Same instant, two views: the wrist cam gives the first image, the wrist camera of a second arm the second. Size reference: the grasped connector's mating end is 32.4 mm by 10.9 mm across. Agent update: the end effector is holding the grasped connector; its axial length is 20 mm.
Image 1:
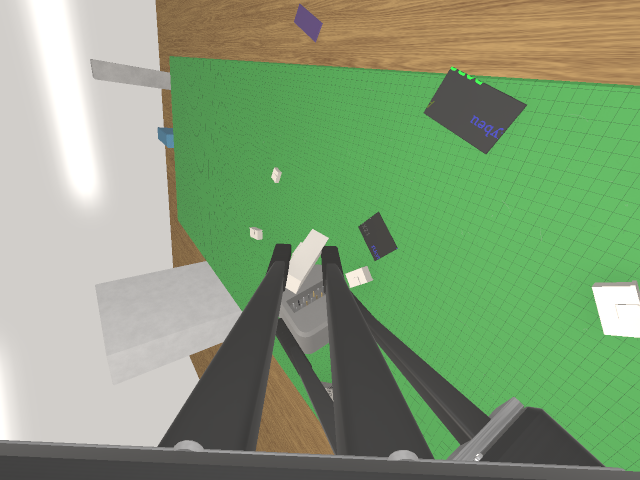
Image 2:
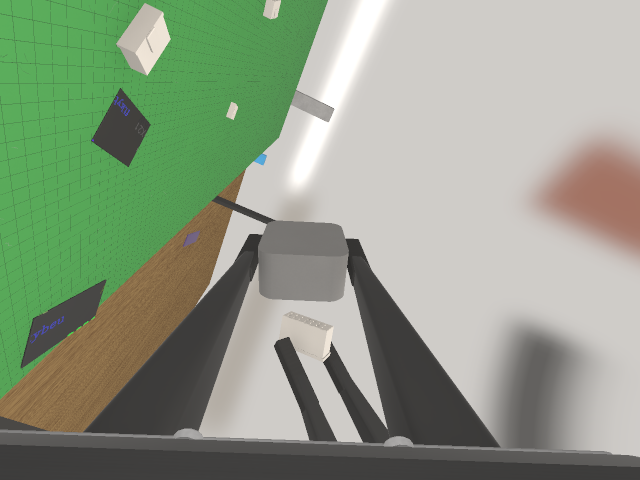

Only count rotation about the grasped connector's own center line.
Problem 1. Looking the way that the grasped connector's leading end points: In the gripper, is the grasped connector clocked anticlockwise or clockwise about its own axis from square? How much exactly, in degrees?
Clockwise, 27°
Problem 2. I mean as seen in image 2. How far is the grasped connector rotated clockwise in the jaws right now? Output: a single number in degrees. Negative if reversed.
-27
